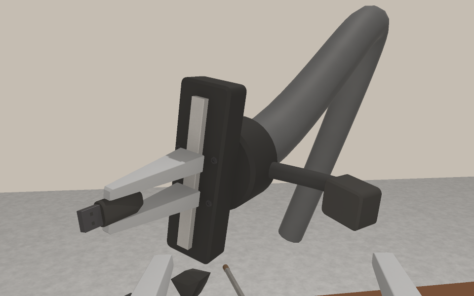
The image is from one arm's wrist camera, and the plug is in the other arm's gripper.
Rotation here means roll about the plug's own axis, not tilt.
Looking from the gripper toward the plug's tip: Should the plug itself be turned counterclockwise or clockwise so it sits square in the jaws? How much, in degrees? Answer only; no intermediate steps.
counterclockwise, 18°

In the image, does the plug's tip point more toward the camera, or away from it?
toward
